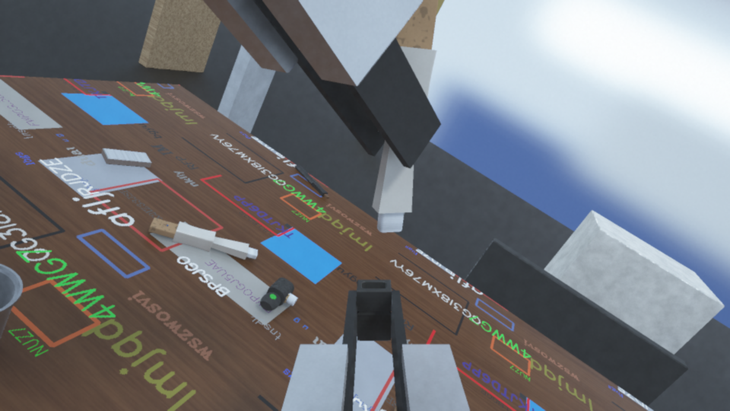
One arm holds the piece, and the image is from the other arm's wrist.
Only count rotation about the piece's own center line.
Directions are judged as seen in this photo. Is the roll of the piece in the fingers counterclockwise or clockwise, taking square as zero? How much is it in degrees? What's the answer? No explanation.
24.1° clockwise
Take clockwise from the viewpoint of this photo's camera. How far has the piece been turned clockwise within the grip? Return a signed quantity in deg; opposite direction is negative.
24.1
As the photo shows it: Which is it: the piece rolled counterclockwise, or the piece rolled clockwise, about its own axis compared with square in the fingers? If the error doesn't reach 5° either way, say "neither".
Clockwise
